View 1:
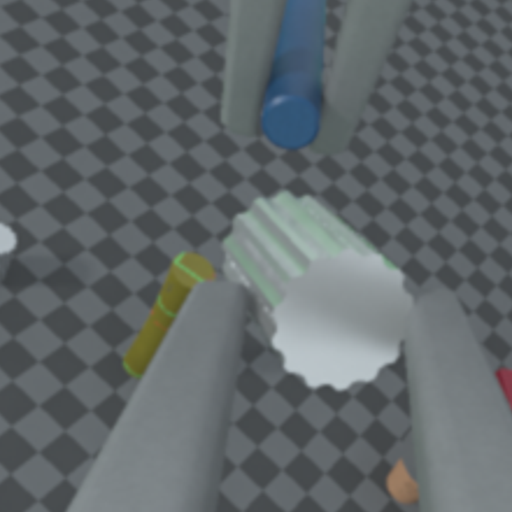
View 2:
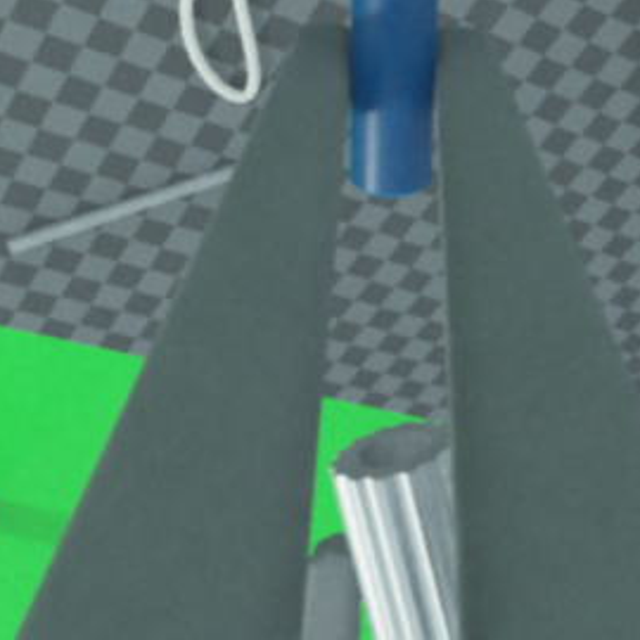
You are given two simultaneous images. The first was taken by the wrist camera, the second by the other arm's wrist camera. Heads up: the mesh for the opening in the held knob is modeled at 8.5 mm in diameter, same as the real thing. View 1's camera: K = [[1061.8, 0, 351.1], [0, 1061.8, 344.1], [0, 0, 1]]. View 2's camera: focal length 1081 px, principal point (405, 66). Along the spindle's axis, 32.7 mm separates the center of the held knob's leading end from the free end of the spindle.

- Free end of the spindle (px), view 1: (290, 124)
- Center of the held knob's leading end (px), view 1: (283, 253)
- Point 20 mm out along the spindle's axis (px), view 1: (283, 189)
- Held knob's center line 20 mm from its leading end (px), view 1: (338, 315)
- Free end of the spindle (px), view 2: (390, 182)
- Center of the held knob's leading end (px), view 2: (393, 449)
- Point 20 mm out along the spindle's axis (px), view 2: (386, 357)
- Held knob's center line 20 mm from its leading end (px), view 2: (437, 621)
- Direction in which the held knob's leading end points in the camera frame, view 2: [-0.24, -0.97, -0.05]
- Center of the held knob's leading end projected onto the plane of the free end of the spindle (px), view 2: (399, 176)
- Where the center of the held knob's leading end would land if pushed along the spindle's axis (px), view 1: (294, 136)
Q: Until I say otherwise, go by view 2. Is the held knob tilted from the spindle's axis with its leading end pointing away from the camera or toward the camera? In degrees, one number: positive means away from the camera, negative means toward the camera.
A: 16
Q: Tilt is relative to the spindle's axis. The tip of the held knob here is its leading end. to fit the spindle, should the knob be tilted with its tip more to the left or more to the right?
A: right
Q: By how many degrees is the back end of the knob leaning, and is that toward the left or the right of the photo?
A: 15°, toward the right.
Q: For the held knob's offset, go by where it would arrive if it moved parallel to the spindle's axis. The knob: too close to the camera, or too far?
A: Too far
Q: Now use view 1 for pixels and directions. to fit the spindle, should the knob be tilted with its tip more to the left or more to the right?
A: right
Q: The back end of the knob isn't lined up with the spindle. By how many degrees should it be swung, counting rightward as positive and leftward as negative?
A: -17°
